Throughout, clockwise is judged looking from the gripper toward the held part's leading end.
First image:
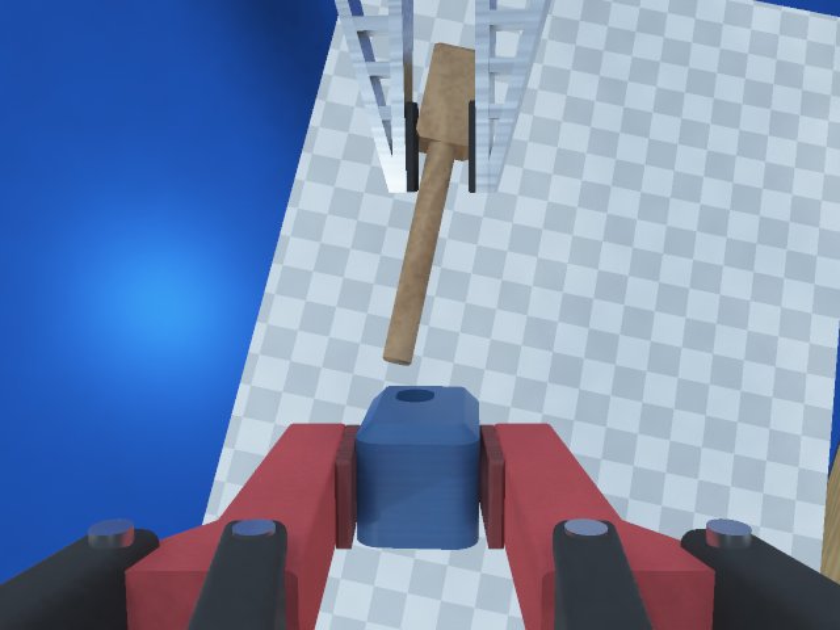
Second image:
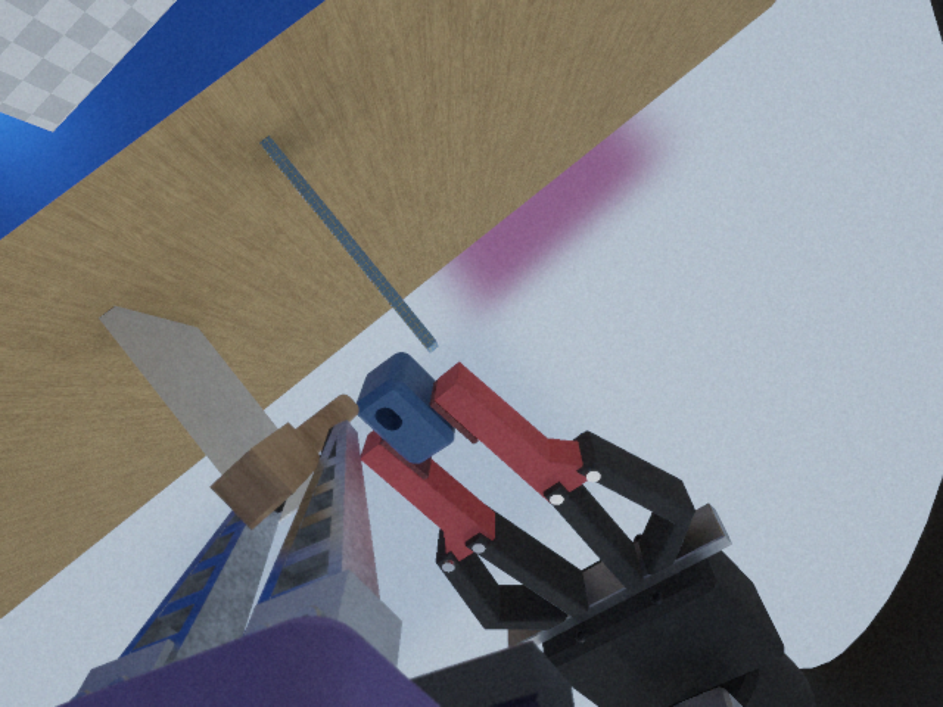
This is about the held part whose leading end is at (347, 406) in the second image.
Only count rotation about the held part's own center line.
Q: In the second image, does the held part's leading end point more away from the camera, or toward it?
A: Away
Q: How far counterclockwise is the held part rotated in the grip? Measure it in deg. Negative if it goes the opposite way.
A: +15.0
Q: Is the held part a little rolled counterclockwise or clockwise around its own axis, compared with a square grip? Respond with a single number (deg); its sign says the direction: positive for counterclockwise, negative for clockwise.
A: +15.0
